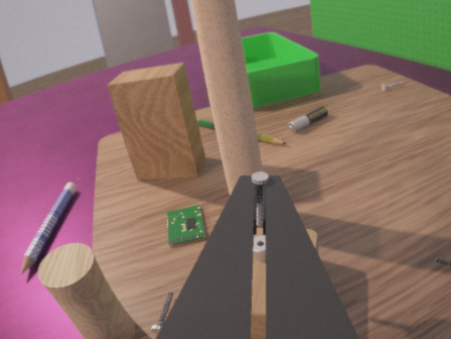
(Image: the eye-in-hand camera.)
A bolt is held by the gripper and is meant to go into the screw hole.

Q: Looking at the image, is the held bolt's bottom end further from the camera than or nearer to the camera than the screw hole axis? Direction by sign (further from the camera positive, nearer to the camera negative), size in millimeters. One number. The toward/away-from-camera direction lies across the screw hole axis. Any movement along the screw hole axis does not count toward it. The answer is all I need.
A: -2.7
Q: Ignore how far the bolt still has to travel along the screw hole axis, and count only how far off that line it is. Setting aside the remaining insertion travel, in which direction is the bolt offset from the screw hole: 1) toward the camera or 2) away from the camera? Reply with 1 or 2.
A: 1
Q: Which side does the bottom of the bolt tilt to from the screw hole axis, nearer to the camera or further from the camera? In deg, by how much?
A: 0°
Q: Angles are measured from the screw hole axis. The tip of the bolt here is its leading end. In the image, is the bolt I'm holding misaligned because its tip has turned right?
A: No
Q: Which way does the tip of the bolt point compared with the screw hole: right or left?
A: Left
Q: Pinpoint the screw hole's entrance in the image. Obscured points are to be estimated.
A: (260, 243)
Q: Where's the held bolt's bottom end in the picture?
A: (259, 223)
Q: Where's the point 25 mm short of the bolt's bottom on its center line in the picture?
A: (260, 178)
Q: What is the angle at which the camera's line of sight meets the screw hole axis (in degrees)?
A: 46°
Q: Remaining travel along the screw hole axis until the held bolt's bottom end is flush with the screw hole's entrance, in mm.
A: 15.2 mm
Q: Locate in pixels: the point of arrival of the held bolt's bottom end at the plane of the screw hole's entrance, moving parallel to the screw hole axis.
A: (263, 246)
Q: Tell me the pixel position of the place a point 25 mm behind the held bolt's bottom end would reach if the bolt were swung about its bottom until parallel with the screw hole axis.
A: (251, 179)
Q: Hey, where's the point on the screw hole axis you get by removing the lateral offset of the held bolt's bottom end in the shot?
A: (256, 220)
